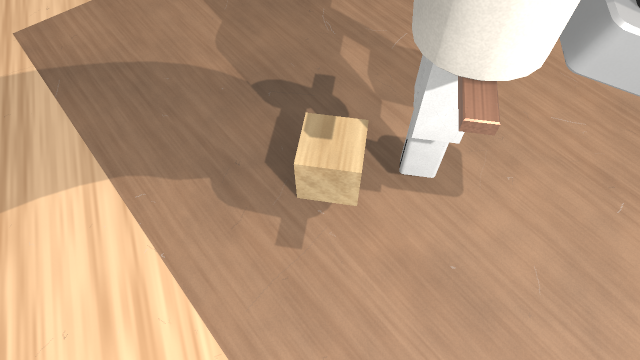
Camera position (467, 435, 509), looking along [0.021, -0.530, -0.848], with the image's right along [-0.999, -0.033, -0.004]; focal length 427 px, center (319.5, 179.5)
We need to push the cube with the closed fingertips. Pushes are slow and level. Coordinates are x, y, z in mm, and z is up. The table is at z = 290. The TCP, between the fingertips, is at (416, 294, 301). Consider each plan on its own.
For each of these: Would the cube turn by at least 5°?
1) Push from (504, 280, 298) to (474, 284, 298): Yes.
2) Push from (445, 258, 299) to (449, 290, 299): Yes.
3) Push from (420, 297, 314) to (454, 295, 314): No.
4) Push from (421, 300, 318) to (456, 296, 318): No.
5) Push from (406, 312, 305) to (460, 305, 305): Yes.
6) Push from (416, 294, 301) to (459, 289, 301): Yes.
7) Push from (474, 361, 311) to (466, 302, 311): No.
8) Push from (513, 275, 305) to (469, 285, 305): Yes.
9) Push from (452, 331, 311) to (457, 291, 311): Yes.
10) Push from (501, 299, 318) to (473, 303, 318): Yes.
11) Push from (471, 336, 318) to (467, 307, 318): No.
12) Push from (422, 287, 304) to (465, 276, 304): Yes.
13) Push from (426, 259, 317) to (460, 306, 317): Yes.
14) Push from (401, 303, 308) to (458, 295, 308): No.
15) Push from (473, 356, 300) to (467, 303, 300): No.
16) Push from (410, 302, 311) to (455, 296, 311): No.
